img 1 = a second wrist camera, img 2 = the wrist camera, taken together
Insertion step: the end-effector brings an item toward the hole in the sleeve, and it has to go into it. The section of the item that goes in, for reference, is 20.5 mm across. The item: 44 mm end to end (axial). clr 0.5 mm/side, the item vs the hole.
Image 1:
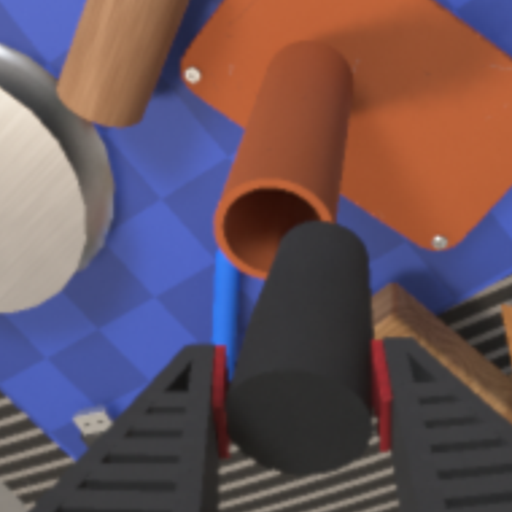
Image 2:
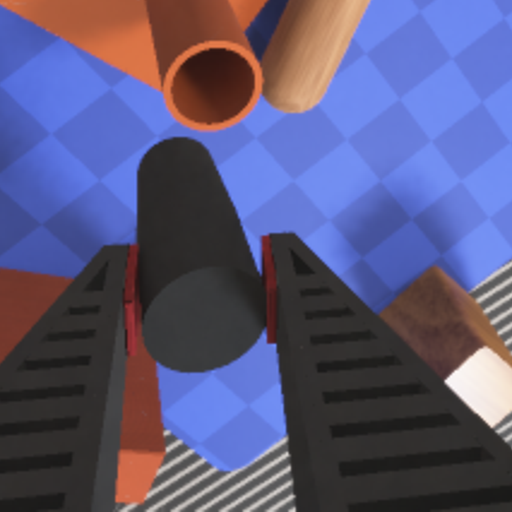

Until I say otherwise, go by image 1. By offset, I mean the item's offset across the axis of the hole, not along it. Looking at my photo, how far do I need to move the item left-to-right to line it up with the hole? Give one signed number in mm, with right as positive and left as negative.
-10 mm

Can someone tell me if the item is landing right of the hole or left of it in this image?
It's landing right of it.

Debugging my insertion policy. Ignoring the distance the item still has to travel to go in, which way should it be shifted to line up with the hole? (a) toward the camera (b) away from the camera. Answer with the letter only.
b

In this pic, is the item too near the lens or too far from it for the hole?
Too near
